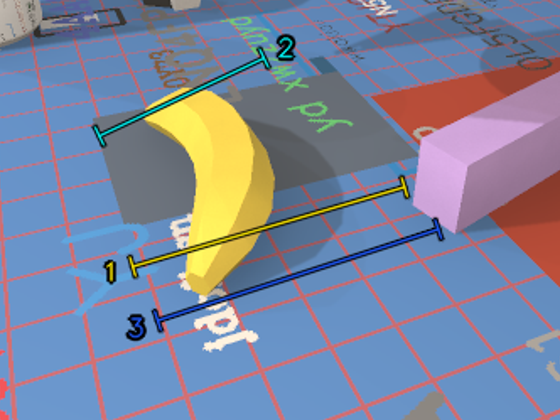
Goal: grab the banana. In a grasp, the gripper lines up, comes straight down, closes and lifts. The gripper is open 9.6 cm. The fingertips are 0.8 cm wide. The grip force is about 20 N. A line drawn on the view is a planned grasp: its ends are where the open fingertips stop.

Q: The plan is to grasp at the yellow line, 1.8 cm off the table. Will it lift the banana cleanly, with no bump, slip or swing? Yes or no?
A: No
